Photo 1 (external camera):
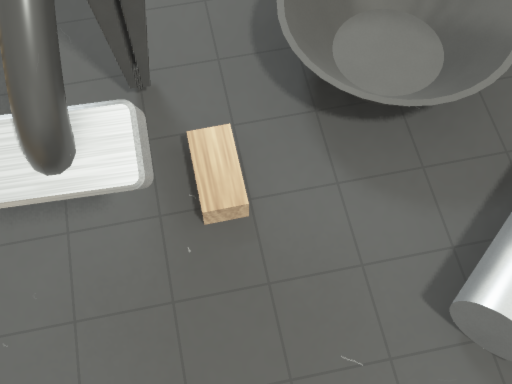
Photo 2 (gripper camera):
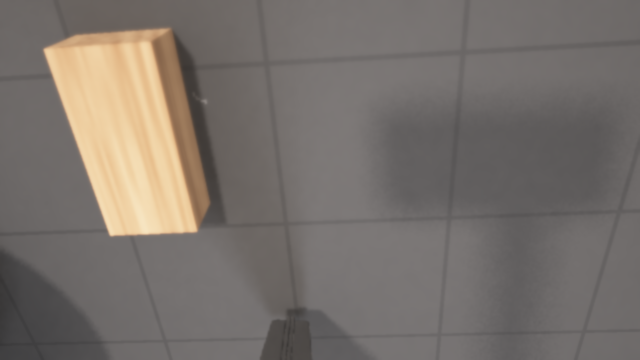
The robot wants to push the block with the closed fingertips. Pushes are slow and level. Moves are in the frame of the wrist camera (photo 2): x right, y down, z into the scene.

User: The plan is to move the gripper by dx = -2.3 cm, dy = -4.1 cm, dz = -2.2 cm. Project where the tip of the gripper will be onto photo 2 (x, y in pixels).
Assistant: [188, 198]

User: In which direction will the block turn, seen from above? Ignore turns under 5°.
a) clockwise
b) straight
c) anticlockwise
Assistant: b
